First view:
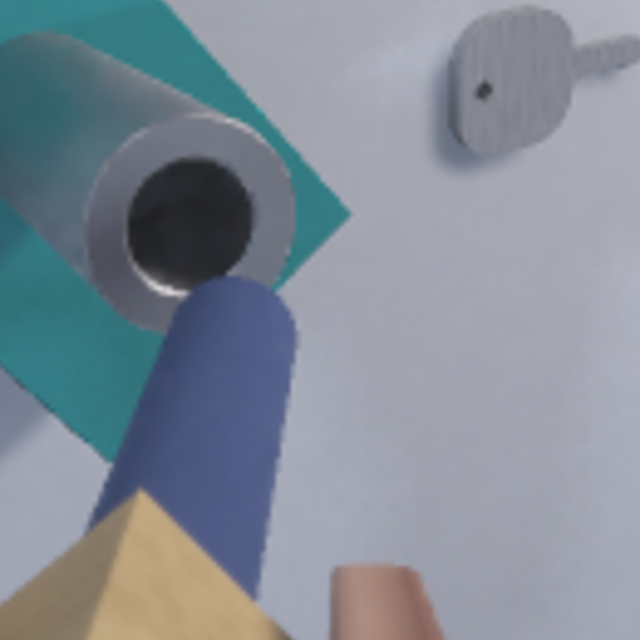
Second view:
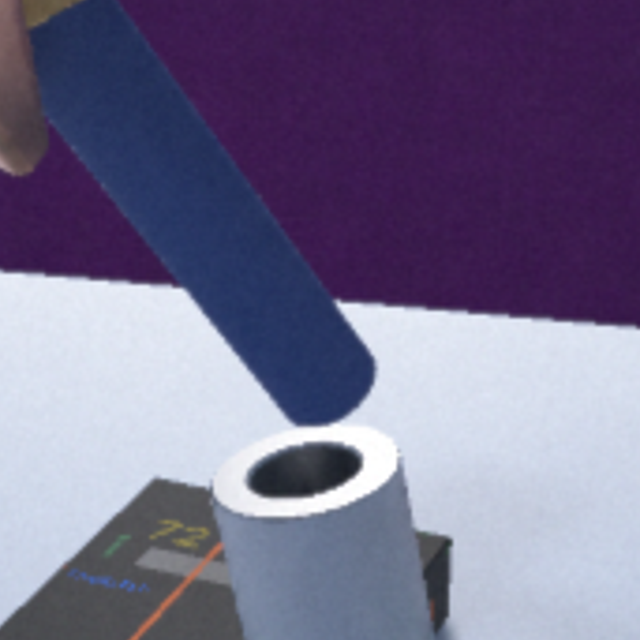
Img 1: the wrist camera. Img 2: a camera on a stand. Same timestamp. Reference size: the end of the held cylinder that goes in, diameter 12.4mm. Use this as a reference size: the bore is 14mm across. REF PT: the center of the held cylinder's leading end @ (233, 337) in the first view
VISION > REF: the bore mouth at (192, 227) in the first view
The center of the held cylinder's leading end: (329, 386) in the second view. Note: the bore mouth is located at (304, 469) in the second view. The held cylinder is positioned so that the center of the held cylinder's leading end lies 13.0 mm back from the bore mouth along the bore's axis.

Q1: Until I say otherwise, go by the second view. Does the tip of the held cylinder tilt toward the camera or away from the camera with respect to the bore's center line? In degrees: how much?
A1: away, 18°
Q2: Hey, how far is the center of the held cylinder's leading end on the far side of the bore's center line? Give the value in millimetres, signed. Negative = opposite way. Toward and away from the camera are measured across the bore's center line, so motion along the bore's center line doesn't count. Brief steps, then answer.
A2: The second view: tip at (329, 386), bore at (304, 469)
The first view: tip at (233, 337), bore at (192, 227)
Let g be the gap along the axis, d the offset away from the second view's camera, and s the offset to the right in the second view
s ≈ 4.8 mm
In the second view it looks 8.9 mm out along the axis: 0.89 g + 0.45 d = 8.9
In the first view it looks 6.4 mm across the axis (down is positive): -1.0 d + 0.07 s = 6.4
Solving: g = 13.1 mm, d = -6.1 mm
Answer: -6.1
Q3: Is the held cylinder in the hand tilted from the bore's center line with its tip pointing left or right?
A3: right
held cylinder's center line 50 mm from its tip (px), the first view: (167, 575)
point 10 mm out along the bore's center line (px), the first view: (227, 252)
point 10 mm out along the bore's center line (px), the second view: (289, 396)
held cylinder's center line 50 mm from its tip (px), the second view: (95, 76)
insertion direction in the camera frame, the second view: [0.17, 0.85, 0.51]
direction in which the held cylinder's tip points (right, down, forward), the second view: [0.45, 0.54, 0.71]
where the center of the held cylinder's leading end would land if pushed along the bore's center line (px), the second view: (348, 484)
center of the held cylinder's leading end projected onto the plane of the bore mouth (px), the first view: (187, 298)
